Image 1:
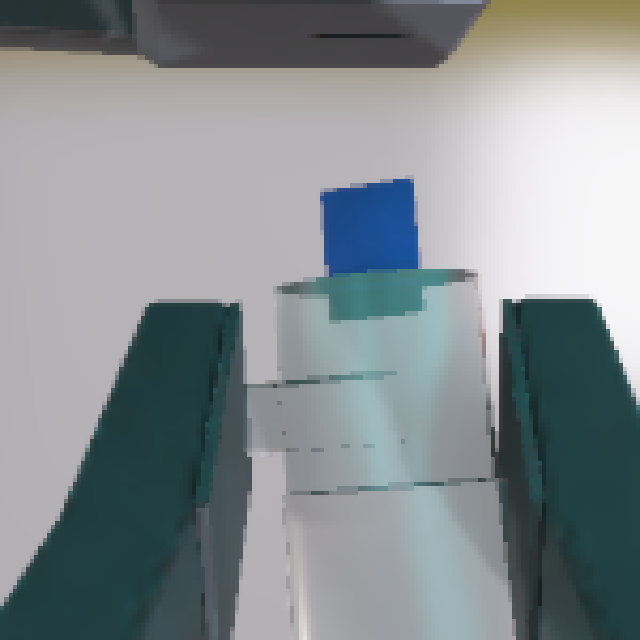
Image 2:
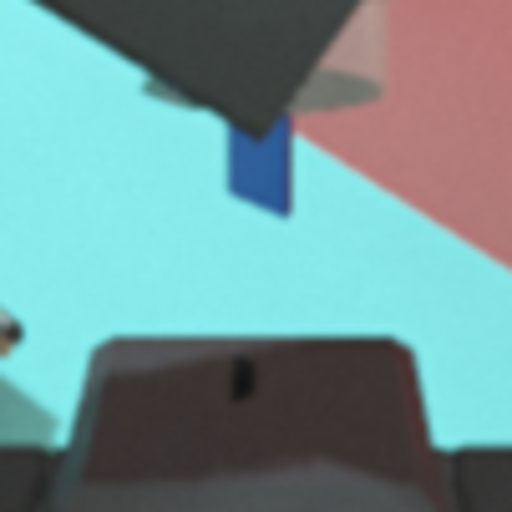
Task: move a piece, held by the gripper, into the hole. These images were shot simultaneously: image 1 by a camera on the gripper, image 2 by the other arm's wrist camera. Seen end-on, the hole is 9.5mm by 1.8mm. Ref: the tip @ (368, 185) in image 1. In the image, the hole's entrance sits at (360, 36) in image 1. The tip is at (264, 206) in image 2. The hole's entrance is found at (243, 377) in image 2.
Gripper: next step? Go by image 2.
Swing the piece's back end 2° closer to the camera, pivoting on its tip. Twist it 31° clockwise, as seen from its back end. Move the piece 2 mm left. Then slide it straight in.
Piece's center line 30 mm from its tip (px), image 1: (395, 529)
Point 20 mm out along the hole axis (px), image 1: (368, 257)
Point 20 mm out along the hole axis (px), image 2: (242, 118)
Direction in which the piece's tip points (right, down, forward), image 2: [0.01, 0.96, 0.28]
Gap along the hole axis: 13 mm
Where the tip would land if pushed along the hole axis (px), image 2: (264, 375)
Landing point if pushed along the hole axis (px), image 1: (363, 40)
